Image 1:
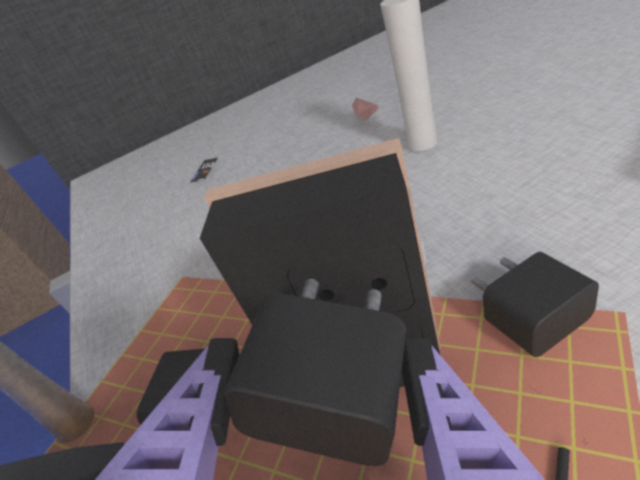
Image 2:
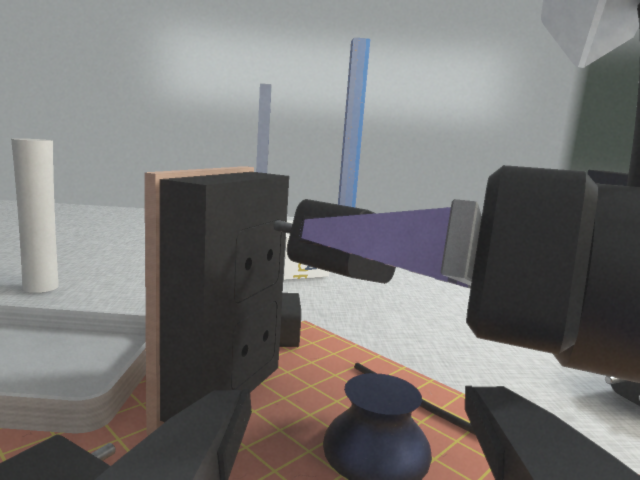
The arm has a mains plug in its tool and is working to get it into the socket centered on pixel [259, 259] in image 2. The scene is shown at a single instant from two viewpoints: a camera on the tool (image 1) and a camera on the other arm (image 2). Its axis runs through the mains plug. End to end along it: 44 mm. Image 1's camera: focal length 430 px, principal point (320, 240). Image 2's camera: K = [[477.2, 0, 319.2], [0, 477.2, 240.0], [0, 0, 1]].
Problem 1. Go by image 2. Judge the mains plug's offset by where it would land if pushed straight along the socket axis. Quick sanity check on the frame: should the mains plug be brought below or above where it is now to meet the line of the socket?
Below
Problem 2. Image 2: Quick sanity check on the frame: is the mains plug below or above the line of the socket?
Above
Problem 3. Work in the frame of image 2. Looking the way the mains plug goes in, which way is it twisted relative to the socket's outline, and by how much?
Clockwise, 17°
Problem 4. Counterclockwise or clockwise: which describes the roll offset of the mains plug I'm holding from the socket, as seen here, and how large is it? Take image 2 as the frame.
Clockwise, 17°.
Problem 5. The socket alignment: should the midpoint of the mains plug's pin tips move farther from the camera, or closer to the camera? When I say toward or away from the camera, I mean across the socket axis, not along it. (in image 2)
Farther
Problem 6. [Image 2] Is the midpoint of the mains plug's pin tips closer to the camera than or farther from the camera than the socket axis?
Closer
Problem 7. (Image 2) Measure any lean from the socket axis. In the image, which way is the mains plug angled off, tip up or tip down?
Tip up
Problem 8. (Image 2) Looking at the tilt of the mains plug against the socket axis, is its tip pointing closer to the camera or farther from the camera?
Farther
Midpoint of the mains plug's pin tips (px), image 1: (343, 287)
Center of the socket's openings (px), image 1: (352, 289)
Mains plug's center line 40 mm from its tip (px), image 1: (310, 413)
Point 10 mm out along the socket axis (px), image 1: (354, 311)
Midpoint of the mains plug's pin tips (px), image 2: (290, 229)
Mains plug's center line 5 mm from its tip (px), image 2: (299, 231)
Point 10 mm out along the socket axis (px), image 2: (279, 263)
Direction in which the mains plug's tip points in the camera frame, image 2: [-0.79, -0.19, 0.58]
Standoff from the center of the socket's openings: 14.3 mm
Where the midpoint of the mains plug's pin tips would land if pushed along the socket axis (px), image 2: (261, 224)
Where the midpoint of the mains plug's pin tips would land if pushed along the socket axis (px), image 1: (341, 256)
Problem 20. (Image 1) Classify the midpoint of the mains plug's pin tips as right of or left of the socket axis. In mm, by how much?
Left, 3.0 mm
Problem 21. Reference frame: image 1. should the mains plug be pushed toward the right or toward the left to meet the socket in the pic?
toward the right
